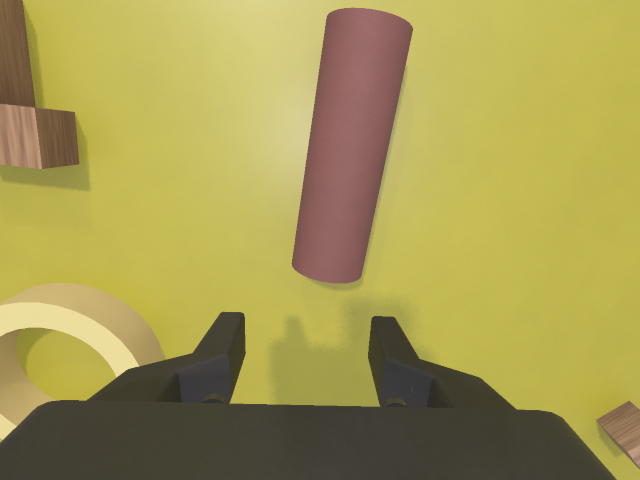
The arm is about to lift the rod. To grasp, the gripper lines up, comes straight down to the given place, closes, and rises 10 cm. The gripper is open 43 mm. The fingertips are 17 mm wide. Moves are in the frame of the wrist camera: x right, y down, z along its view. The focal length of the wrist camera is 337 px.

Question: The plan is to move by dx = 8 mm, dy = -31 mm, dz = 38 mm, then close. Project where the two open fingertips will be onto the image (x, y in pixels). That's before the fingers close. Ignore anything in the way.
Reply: (280, 243) and (374, 247)

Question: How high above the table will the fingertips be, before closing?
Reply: 36 mm

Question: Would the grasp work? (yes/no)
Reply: no
